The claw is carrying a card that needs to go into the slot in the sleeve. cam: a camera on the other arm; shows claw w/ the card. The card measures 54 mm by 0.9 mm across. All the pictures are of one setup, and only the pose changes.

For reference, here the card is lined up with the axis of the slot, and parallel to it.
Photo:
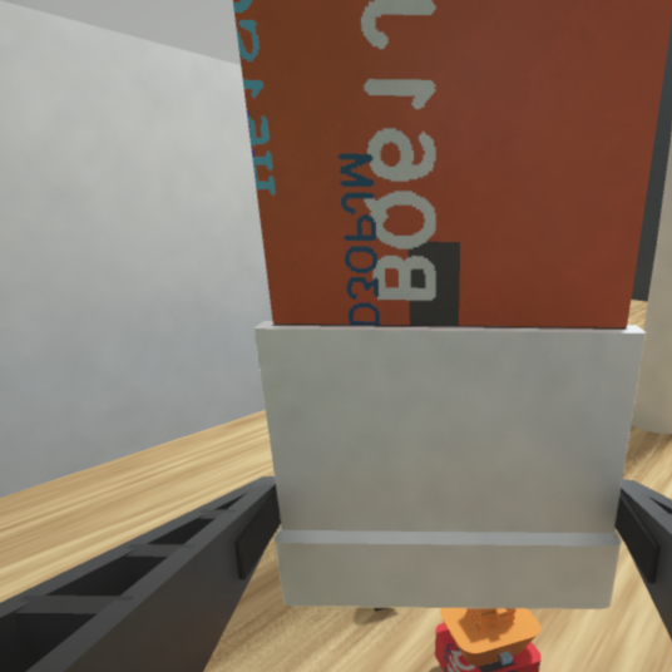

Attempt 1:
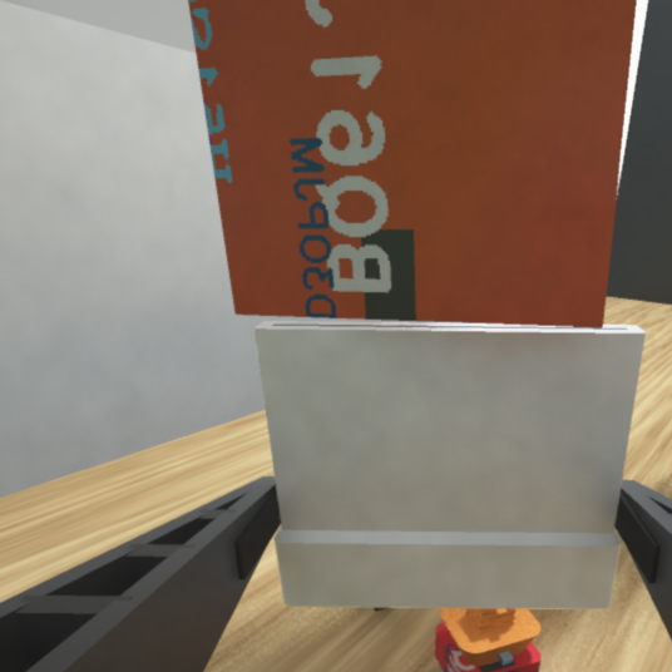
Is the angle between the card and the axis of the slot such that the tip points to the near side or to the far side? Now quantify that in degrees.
near side, 2°

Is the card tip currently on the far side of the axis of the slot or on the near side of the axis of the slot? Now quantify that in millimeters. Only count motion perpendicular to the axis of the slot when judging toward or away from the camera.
near side, 5.3 mm

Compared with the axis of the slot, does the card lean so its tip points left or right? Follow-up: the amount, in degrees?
right, 1°

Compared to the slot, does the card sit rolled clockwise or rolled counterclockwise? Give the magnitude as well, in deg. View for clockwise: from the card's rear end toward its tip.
clockwise, 12°

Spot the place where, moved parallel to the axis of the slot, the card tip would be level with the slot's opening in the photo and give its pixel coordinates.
(408, 334)

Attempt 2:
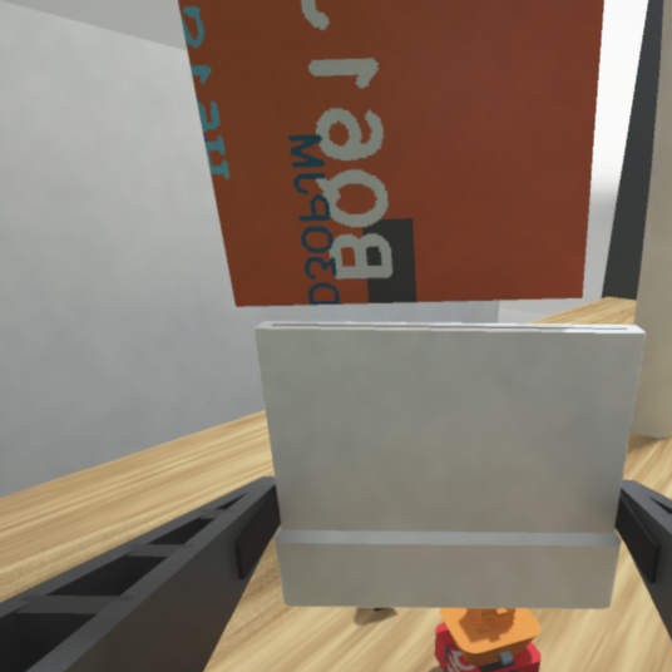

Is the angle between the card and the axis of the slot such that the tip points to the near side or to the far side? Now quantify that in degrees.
0°

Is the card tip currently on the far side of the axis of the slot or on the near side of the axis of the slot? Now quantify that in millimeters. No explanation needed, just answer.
far side, 3.4 mm

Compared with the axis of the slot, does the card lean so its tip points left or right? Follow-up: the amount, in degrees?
right, 2°

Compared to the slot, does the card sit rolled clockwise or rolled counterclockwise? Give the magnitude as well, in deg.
0°

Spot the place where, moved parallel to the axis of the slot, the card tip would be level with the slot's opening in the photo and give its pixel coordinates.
(409, 321)
